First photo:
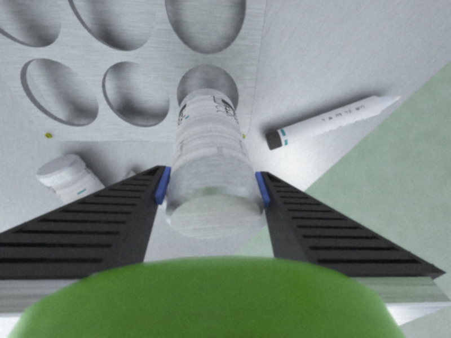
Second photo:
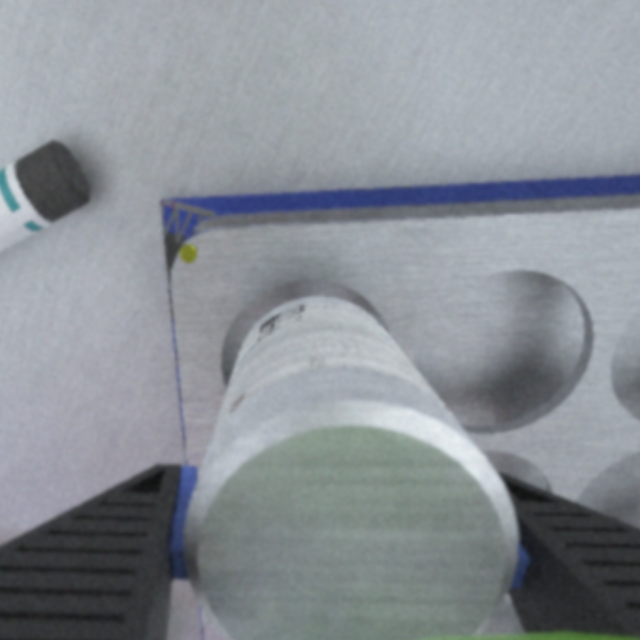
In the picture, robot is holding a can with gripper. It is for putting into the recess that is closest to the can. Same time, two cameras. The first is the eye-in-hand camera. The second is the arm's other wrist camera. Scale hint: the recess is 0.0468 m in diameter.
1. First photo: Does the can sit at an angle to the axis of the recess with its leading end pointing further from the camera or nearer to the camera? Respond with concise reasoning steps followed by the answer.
If it were straight, the can would be seen about 22° from end-on
It's seen about 29° from end-on
Its back end leans 29 - 22 = 7° further from the camera, so its leading end points nearer to the camera
Final answer: Nearer
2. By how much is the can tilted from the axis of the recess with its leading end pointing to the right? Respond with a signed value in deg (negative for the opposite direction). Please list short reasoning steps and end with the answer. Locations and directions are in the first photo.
Leading end at [207, 115]
50 mm back along its center line: [211, 165]
If it were straight, that would be at [205, 155]
The difference has a component of 7.0 px to the right
At about 2.06 px/mm, that's 7.0 / 2.06 = 3.4 mm
Its back end leans asin(3.4 / 50) = 4° that way, so its leading end points to the left
Final answer: -4
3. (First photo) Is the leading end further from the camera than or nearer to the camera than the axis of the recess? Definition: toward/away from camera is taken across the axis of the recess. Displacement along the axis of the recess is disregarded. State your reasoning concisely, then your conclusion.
The first photo: leading end at [207, 115], recess at [208, 99]
The second photo: leading end at [315, 375], recess at [305, 364]
Let g be the gap along the axis, d the offset away from the first photo's camera, and s the offset to the right in the first photo
s ≈ -0.2 mm
In the first photo it looks 10.2 mm out along the axis: 0.29 g + 0.96 d = 10.2
In the second photo it looks 3.0 mm out along the axis: 0.38 g - 0.88 d - 0.27 s = 3.0
Solving: g = 19.0 mm, d = 4.9 mm
Final answer: Further
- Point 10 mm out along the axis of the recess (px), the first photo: [208, 104]
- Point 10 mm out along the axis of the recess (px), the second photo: [309, 379]
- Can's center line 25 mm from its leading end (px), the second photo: [320, 408]
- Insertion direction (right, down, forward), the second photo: [0.03, -0.45, 0.89]
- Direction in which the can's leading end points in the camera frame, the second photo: [0.10, -0.33, 0.94]
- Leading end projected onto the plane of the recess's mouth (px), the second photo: [308, 347]
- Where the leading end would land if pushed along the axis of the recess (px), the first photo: [207, 105]
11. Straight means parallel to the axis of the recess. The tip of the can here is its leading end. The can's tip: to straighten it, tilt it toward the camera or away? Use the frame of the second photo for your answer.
Toward, by 8°.
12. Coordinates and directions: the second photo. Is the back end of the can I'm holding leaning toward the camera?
Yes.
